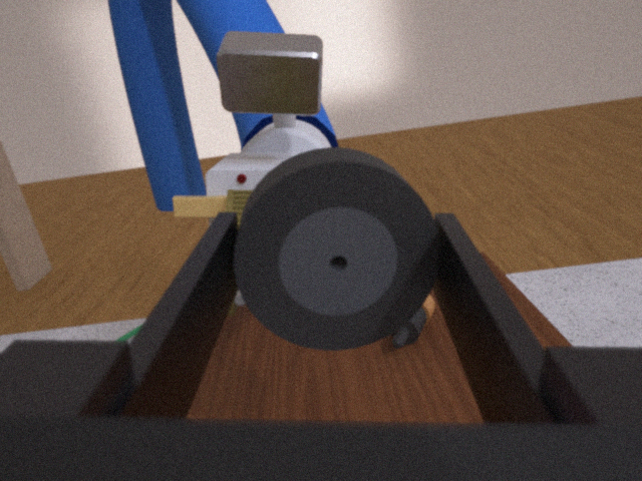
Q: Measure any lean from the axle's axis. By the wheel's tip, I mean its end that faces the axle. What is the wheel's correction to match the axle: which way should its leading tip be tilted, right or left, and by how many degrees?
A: Right, 5.5 degrees
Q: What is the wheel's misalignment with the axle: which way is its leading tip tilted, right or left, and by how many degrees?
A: Left, 5.5 degrees
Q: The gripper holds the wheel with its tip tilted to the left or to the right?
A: The tip is tilted to the left.
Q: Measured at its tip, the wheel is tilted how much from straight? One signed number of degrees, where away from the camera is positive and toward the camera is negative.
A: -2.7°
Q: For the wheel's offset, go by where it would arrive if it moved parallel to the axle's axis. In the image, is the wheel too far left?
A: No
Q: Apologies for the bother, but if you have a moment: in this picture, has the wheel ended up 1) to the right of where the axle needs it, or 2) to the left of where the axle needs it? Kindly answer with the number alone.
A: 1
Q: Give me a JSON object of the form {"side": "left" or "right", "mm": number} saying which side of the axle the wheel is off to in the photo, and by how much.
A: {"side": "right", "mm": 21.9}
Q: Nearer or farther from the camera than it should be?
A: nearer
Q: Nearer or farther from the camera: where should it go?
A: farther
